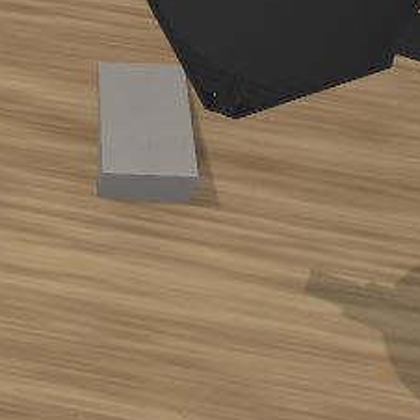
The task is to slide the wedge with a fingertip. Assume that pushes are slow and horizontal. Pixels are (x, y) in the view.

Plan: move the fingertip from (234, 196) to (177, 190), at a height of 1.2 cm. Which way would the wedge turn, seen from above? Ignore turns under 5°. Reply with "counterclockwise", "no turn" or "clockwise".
clockwise

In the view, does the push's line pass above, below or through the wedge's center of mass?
Below it

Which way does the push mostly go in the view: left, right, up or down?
left
